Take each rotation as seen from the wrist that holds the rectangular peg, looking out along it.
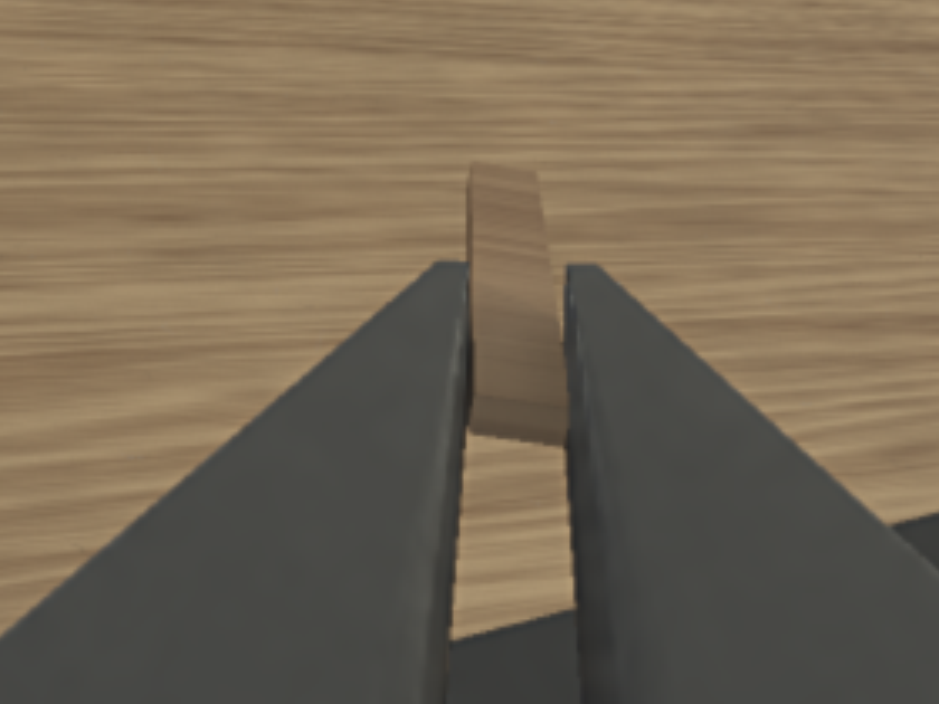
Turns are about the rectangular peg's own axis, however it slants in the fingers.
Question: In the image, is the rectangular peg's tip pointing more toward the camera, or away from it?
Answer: Away
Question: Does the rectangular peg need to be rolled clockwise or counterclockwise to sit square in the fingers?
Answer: Counterclockwise
